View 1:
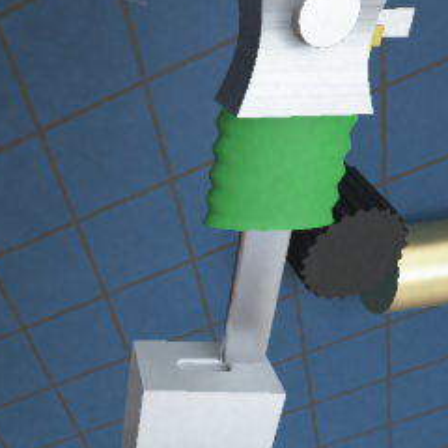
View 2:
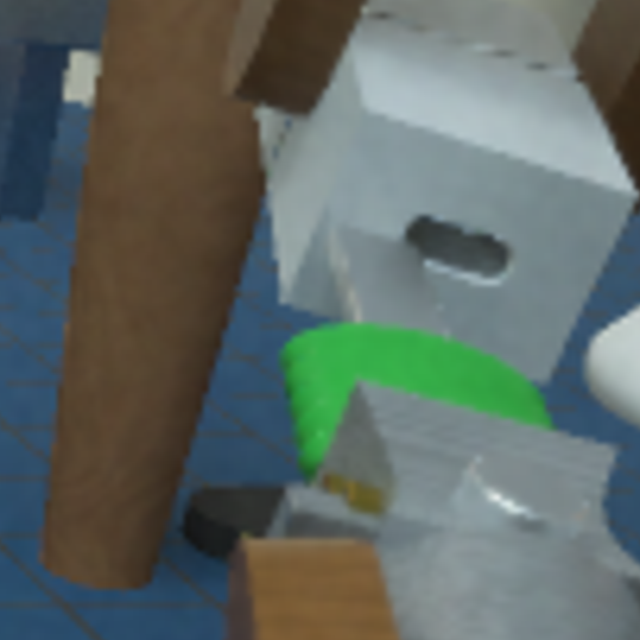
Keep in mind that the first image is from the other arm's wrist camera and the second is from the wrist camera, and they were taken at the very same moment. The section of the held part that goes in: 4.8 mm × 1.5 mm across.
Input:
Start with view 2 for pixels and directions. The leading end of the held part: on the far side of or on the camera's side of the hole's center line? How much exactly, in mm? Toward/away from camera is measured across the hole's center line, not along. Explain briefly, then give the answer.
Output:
View 2: tip at (373, 246), hole at (457, 250)
View 1: tip at (241, 359), hole at (204, 365)
Let g be the gap along the axis, d the offset away from view 2's camera, and s the offset to the right in view 2
s ≈ -4.0 mm
In view 2 it looks -1.5 mm out along the axis: 0.43 g + 0.9 d + 0.04 s = -1.5
In view 1 it looks 1.2 mm out along the axis: 0.88 g + 0.3 d - 0.37 s = 1.2
Solving: g = 0.2 mm, d = -1.6 mm
Answer: camera's side, 1.6 mm
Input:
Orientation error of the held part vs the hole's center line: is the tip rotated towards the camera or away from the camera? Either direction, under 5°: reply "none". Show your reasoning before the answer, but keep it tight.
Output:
Tip at (373, 246)
30 mm back along its center line: (463, 558)
If it were straight, that would be at (442, 552)
The difference has a component of 11.3 px away from the camera
At about 21.32 px/mm, that's 11.3 / 21.32 = 0.5 mm
Its back end leans asin(0.5 / 30) = 1° that way, so its tip points towards the camera
Answer: none
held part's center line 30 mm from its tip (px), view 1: (298, 50)
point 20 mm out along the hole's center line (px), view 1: (239, 176)
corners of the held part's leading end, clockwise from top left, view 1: (217, 356), (261, 356), (265, 362), (220, 363)
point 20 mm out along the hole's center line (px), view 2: (514, 438)
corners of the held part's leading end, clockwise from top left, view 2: (333, 221), (423, 246), (412, 271), (322, 247)
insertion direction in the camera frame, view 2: [0.07, -0.50, 0.87]
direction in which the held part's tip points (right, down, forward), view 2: [0.04, -0.50, 0.86]
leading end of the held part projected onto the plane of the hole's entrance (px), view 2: (372, 244)
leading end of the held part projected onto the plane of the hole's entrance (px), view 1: (241, 361)
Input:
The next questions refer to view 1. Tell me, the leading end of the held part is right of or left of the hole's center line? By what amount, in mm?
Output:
right, 3.7 mm
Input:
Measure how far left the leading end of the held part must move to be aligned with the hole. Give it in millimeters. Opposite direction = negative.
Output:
+3.7
